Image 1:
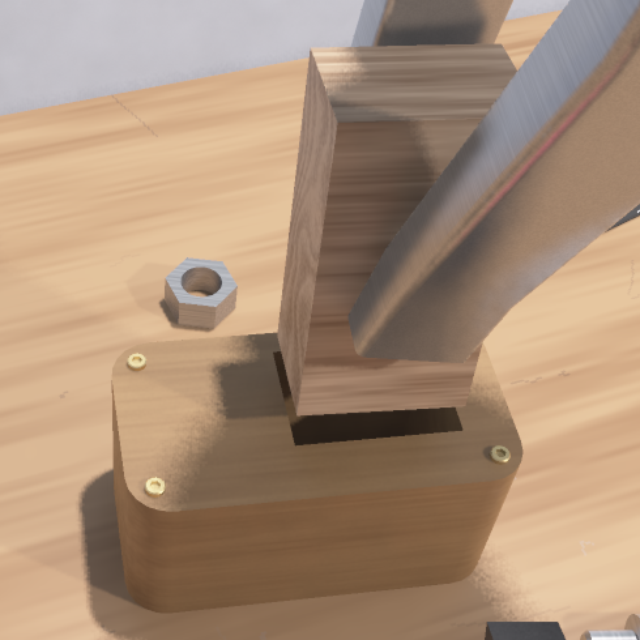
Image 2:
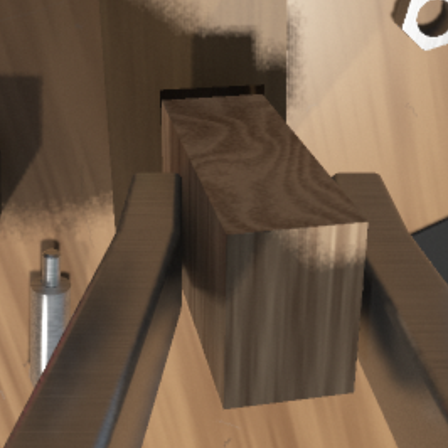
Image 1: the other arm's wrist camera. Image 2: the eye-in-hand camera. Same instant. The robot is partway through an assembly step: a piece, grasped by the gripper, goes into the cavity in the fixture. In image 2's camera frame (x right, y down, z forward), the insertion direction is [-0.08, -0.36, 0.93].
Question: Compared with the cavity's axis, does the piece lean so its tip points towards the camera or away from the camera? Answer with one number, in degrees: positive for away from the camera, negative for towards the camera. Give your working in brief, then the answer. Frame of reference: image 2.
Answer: If it were straight, the piece would be seen about 23° from end-on
It's seen about 26° from end-on
Its back end leans 26 - 23 = 3° away from the camera, so its tip points towards the camera
Answer: -3

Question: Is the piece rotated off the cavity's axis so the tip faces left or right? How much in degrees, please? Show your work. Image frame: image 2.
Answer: Tip at (211, 165)
50 mm back along its center line: (270, 274)
If it were straight, that would be at (237, 274)
The difference has a component of 31.8 px right
At about 5.63 px/mm, that's 31.8 / 5.63 = 5.6 mm
Its back end leans asin(5.6 / 50) = 6° that way, so its tip points left
Answer: Left, 6°

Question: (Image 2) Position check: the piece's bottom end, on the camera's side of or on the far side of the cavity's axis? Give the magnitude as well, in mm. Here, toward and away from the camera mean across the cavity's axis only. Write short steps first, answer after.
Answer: Image 2: tip at (211, 165), cavity at (213, 155)
Image 1: tip at (368, 370), cavity at (365, 390)
Let g be the gap along the axis, d the offset away from image 2's camera, and s the offset to the right in image 2
s ≈ -1.0 mm
In image 2 it looks 2.0 mm out along the axis: 0.39 g + 0.92 d + 0.01 s = 2.0
In image 1 it looks 4.1 mm out along the axis: 0.64 g + 0.44 d + 0.63 s = 4.1
Solving: g = 8.3 mm, d = -1.3 mm
Answer: Camera's side, 1.3 mm

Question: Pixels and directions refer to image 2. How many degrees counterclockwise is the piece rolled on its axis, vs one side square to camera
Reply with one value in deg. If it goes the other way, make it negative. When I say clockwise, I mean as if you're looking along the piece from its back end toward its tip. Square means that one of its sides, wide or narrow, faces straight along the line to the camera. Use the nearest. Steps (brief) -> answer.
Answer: Across its tip, its midline runs from (162, 168) to (260, 161)
Square to the camera, that would run from (167, 188) to (255, 141)
So it's rolled about 26° clockwise
Answer: -26

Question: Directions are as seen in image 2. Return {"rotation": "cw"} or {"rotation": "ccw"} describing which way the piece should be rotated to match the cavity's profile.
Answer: {"rotation": "ccw"}

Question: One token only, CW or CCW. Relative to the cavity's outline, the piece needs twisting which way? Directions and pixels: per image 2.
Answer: CCW
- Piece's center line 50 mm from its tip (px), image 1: (409, 156)
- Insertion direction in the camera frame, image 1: [-0.04, 0.63, 0.78]
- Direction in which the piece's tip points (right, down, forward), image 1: [-0.04, 0.71, 0.70]
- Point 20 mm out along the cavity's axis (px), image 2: (222, 189)
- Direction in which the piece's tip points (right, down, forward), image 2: [-0.19, -0.36, 0.91]
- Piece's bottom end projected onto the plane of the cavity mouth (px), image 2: (208, 152)
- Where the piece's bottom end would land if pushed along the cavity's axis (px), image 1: (362, 395)

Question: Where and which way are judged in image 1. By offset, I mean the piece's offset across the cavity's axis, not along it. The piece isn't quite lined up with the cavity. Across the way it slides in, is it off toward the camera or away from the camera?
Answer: toward

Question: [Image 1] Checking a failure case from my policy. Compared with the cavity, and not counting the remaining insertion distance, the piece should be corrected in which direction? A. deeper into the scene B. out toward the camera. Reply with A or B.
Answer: A
